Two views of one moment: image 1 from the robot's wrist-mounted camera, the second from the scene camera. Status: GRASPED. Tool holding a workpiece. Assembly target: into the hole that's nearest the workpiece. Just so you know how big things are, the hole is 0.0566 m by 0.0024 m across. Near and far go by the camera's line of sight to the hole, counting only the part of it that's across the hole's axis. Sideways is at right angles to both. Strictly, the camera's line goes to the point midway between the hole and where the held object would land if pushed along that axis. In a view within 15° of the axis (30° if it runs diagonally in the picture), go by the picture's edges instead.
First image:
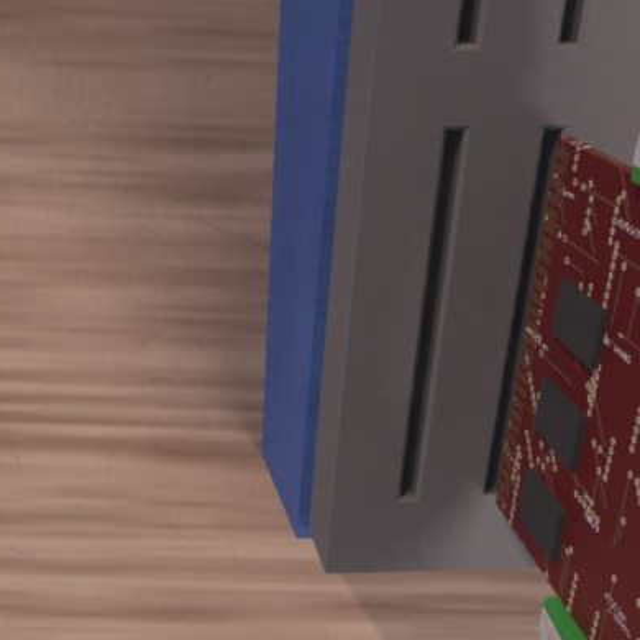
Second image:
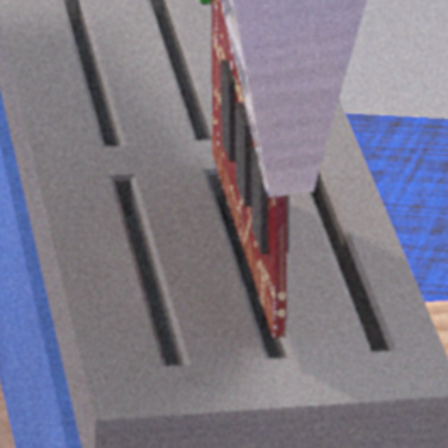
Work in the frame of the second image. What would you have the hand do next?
It's lined up and straight, so slide it straight in.

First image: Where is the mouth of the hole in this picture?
(521, 327)

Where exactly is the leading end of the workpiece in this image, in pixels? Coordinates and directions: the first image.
(529, 333)

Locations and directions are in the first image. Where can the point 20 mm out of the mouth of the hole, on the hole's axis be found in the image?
(583, 387)

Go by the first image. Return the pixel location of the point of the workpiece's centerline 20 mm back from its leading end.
(591, 395)

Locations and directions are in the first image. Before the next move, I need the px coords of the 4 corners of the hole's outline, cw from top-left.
(546, 130), (564, 129), (500, 496), (485, 496)

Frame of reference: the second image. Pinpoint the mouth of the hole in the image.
(245, 258)

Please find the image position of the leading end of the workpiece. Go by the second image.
(247, 242)

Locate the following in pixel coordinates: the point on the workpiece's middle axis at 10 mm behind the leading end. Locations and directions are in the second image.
(247, 175)

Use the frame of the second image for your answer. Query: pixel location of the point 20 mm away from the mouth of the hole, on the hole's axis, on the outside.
(246, 122)

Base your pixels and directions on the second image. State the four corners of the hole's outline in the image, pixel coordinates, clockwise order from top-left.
(207, 171), (224, 169), (287, 355), (269, 356)

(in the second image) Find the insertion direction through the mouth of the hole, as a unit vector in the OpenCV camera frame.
[0.06, 0.86, 0.50]

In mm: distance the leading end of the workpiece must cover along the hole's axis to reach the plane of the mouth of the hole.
2 mm

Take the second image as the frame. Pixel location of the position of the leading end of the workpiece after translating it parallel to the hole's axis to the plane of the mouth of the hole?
(247, 258)

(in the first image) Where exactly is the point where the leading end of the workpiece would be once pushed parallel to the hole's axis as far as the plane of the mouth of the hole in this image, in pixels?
(523, 327)

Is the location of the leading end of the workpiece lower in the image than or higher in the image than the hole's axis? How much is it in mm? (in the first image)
0 mm
